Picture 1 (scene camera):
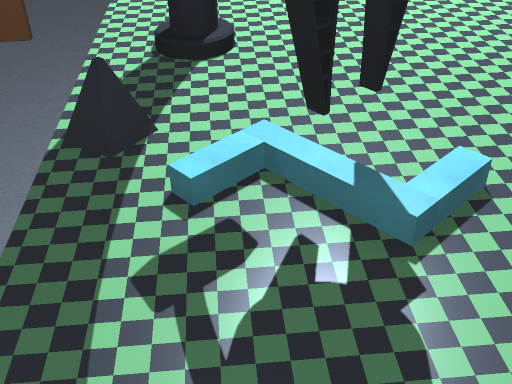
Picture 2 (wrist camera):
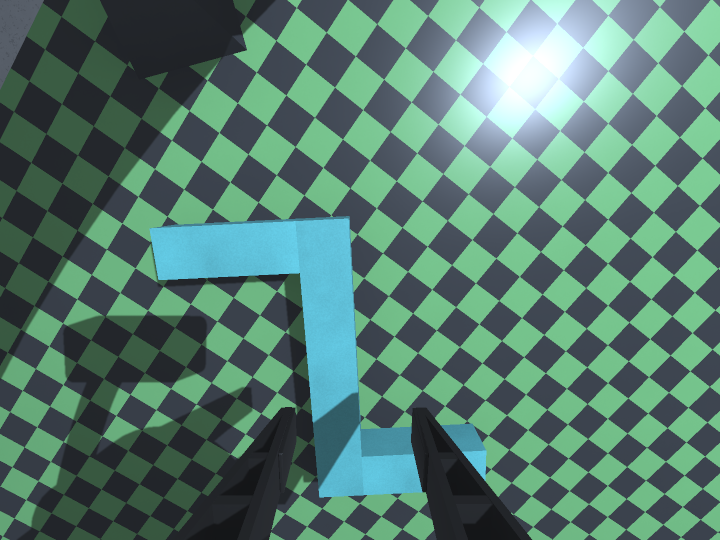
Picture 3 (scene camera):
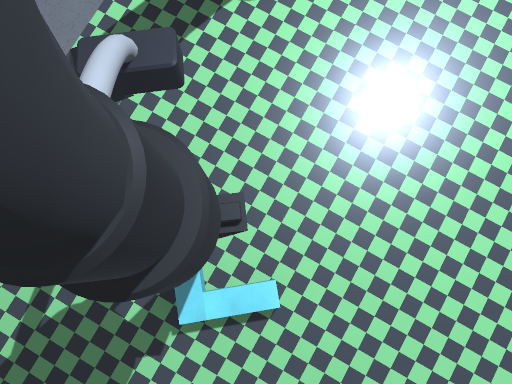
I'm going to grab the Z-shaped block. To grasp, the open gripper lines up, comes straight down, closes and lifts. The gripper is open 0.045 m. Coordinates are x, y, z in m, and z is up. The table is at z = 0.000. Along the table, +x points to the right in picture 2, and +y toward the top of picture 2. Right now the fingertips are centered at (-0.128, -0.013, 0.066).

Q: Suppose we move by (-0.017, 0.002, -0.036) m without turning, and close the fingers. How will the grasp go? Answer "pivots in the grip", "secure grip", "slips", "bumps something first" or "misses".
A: misses

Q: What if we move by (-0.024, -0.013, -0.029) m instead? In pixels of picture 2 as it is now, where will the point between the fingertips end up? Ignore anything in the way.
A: (304, 408)

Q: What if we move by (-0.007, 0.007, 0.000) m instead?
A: (334, 408)

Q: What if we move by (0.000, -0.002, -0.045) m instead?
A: (354, 372)

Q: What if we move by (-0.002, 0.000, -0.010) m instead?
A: (350, 408)
